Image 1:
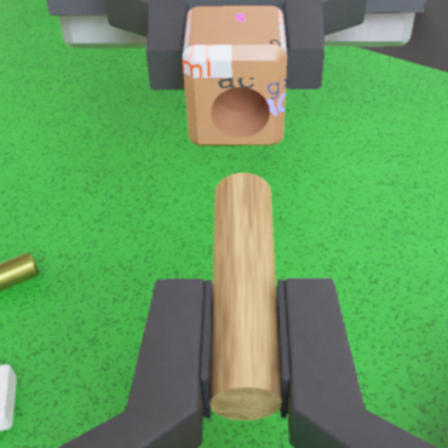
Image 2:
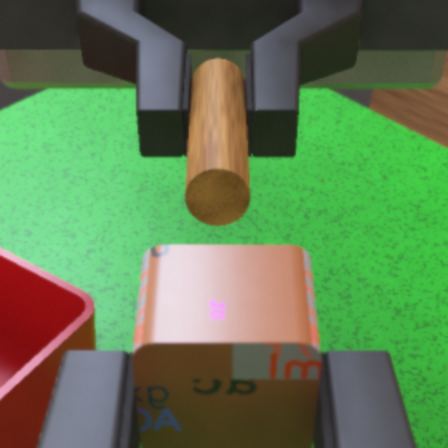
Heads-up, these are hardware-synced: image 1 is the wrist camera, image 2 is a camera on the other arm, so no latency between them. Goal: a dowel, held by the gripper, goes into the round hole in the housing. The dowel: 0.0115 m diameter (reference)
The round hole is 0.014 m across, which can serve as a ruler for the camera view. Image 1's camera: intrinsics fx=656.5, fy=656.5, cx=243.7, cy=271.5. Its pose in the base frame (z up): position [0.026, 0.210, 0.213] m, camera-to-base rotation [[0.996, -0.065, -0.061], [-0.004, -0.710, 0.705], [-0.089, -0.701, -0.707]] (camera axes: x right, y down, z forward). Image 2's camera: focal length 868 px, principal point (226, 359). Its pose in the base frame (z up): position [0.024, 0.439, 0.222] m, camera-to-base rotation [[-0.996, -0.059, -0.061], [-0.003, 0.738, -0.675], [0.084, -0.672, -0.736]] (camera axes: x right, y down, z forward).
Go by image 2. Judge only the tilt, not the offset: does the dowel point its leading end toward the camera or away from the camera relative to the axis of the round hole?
Toward
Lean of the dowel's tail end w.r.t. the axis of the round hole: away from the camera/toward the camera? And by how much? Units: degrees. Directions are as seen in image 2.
Away, 5 degrees
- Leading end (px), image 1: (242, 193)
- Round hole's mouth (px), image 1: (240, 113)
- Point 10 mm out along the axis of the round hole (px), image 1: (240, 138)
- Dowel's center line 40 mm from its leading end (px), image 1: (245, 364)
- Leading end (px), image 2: (217, 198)
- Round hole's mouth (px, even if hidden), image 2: (218, 318)
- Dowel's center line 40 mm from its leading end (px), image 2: (218, 99)
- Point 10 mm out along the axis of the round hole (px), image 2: (219, 275)
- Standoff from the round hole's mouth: 30.1 mm
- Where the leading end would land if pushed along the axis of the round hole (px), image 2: (216, 315)
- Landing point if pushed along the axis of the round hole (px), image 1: (242, 111)
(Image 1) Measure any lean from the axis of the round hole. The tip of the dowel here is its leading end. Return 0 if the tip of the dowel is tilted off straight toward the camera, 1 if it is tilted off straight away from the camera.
0
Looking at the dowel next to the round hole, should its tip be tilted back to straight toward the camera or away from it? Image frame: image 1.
Its tip should be tilted back away from the camera.
